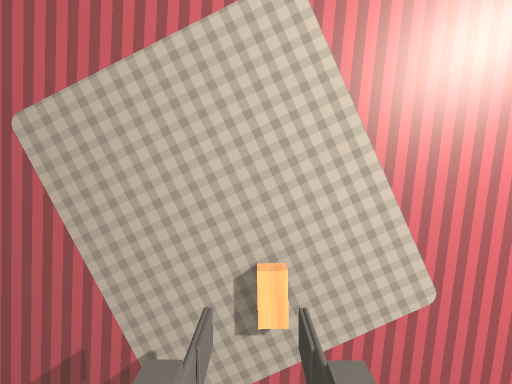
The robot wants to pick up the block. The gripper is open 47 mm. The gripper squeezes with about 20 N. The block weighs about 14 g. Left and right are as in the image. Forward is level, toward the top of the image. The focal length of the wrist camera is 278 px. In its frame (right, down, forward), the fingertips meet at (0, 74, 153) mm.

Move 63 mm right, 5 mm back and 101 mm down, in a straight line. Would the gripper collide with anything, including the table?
Yes.

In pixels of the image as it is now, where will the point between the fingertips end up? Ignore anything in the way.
(325, 270)

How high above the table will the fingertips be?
-8 mm
